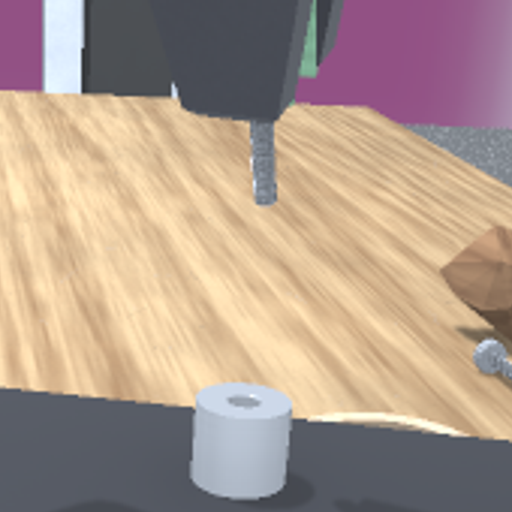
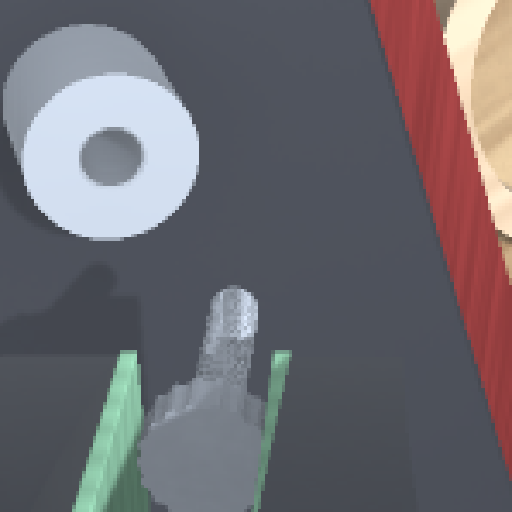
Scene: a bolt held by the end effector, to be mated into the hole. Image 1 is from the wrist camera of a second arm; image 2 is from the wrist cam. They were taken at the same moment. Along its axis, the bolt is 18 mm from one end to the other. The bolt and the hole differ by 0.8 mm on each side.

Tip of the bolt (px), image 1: (265, 201)
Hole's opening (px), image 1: (244, 400)
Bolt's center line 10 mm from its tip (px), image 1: (261, 127)
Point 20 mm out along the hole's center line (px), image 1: (256, 254)
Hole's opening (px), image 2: (112, 158)
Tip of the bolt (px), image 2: (234, 307)
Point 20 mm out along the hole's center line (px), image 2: (168, 275)
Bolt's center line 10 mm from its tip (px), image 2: (219, 388)
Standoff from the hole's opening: 26.2 mm
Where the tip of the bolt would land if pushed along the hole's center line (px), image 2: (150, 149)
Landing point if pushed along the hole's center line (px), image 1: (249, 393)
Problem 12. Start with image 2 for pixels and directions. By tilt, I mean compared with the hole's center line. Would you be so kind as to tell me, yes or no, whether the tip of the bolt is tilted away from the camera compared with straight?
Yes
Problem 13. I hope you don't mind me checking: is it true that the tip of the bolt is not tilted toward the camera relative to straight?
Yes
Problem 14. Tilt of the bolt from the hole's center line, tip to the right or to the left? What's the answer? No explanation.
Right
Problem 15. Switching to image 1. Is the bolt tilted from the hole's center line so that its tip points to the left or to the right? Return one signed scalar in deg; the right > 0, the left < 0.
7.0
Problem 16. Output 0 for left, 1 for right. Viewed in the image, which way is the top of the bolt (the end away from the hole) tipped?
0
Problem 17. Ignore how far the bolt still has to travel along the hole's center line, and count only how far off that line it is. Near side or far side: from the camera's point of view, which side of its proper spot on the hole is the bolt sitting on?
Far side
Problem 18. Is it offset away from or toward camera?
Away
